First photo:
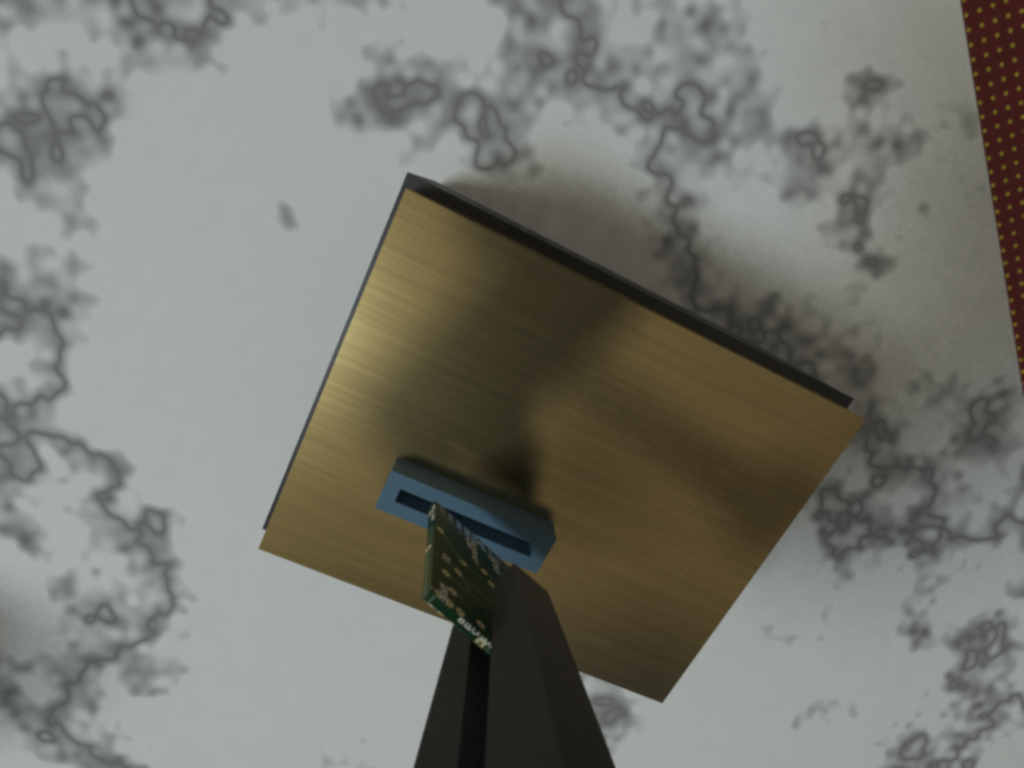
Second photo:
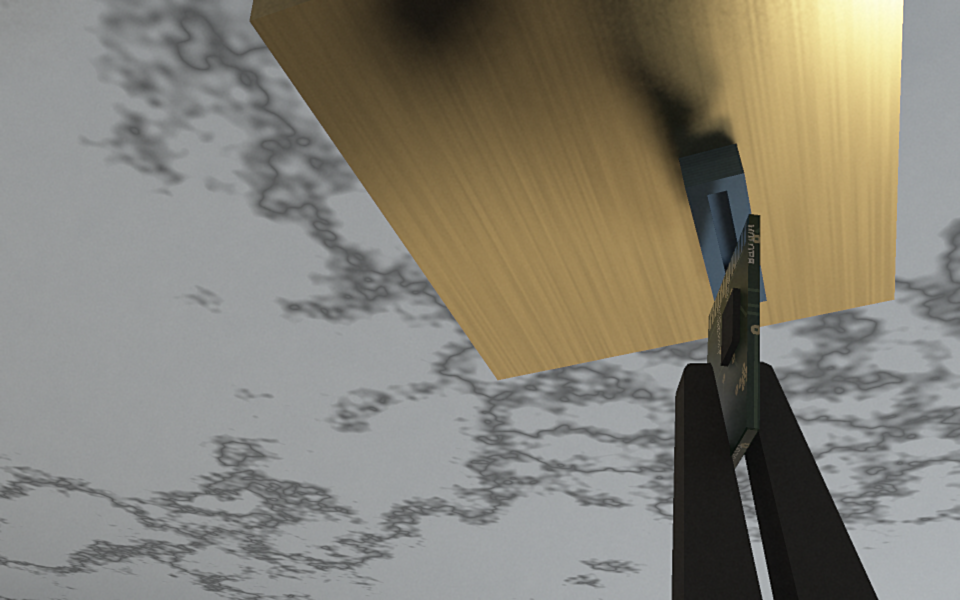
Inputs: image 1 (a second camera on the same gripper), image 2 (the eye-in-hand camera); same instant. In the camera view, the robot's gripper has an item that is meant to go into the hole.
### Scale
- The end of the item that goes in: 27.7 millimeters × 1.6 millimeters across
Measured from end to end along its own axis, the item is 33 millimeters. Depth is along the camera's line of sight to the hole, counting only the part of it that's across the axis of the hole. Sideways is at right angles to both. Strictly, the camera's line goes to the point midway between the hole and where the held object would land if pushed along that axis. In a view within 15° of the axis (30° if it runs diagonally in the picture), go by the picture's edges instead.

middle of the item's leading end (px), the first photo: [487, 552]
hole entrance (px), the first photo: [466, 523]
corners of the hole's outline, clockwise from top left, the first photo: [400, 488], [536, 545], [530, 557], [394, 501]
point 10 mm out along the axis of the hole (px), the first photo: [463, 553]
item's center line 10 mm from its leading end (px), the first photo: [491, 577]
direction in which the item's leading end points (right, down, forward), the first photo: [-0.12, -0.14, 0.98]
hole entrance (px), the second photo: [729, 249]
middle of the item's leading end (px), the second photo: [732, 268]
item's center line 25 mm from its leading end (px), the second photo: [729, 415]
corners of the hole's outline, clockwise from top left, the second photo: [707, 195], [727, 190], [748, 295], [731, 299]
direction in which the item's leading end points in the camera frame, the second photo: [0.16, -0.84, 0.52]
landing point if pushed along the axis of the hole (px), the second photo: [724, 233]
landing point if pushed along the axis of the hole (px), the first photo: [488, 531]

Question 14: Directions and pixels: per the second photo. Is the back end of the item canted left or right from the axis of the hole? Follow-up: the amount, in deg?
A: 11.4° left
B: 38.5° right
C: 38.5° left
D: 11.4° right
A

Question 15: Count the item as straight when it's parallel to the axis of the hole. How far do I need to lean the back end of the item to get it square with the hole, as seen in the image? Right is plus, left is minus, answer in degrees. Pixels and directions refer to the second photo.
11.4°

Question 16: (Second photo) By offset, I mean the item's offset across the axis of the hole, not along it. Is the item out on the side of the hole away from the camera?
No

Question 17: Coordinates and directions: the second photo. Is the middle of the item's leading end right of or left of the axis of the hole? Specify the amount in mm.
left, 0.2 mm

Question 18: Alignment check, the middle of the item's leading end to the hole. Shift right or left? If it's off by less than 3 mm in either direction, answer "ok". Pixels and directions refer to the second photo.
ok

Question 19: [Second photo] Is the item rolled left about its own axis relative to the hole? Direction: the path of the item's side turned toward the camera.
no

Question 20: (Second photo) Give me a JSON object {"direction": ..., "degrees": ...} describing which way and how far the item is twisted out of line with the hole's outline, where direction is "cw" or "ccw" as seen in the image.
{"direction": "cw", "degrees": 19.4}

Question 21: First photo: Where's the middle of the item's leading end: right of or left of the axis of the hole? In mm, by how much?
right, 4.3 mm

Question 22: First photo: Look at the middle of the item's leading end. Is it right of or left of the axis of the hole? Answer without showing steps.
right
